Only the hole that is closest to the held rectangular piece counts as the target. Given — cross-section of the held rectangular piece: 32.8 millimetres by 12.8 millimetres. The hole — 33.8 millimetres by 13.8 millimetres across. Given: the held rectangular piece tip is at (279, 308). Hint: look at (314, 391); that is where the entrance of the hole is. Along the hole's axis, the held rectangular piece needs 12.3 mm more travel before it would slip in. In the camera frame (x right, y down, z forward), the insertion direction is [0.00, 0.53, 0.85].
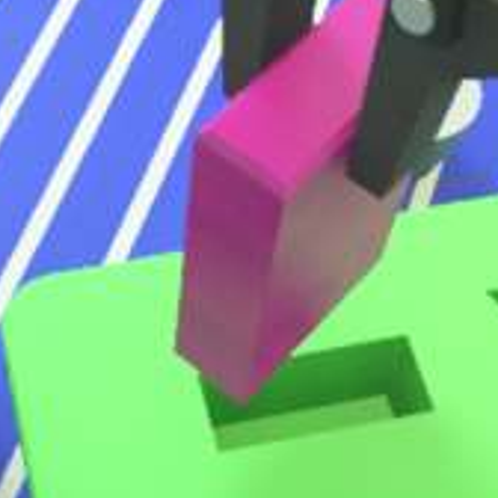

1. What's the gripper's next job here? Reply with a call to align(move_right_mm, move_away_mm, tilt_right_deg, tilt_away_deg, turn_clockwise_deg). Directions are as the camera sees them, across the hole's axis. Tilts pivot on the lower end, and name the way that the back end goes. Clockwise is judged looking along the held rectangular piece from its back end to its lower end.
align(7.8, -5.6, -1, 3, 36)
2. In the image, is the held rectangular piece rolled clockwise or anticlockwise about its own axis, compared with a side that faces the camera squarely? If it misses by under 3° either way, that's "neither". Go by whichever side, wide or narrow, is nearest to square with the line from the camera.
Clockwise
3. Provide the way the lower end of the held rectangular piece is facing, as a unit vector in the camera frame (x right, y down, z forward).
[-0.02, 0.49, 0.87]
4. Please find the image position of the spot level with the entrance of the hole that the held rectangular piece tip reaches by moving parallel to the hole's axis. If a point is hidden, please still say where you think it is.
(271, 350)
